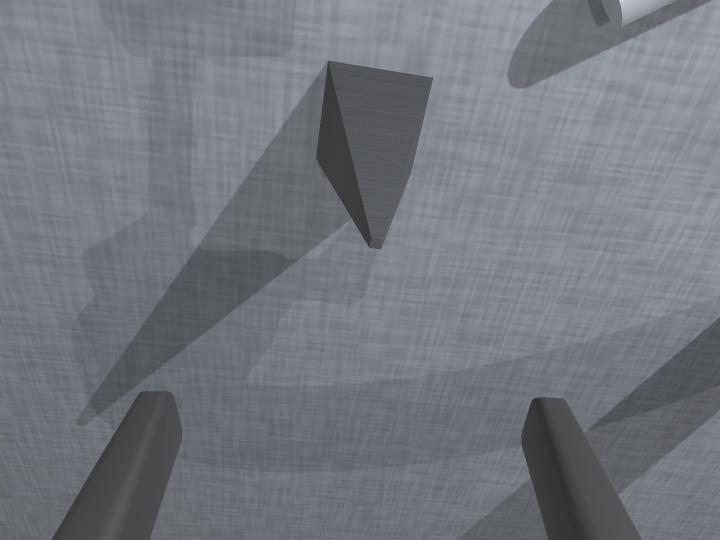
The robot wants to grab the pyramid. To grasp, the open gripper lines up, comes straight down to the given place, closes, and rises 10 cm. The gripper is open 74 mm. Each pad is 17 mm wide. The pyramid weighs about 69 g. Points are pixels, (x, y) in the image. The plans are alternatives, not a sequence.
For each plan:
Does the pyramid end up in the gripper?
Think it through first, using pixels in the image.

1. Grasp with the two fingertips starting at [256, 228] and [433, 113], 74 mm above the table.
Way in: clear.
The fingers overlap it by 12 mm from their tips.
They only catch its edge, so the first finger pushes it aside.
Answer: No

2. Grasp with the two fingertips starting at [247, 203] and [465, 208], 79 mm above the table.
Way in: clear.
The fingers overlap it by 21 mm from their tips.
Width at the pads: 14 mm
Once gripped, the pads press on it about 10° from head-on.
Weight: about 69 g
Center of mass: [372, 145], 0 mm horizontally from the middle of where it's gripped
The pads can hold that.
Answer: Yes

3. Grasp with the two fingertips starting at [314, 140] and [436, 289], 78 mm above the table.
Way in: clear.
The fingers overlap it by 23 mm from their tips.
Width at the pads: 18 mm
Once gripped, the pads press on it about 15° from head-on.
Weight: about 69 g
Center of mass: [372, 145], 0 mm horizontally from the middle of where it's gripped
The pads can hold that.
Answer: Yes
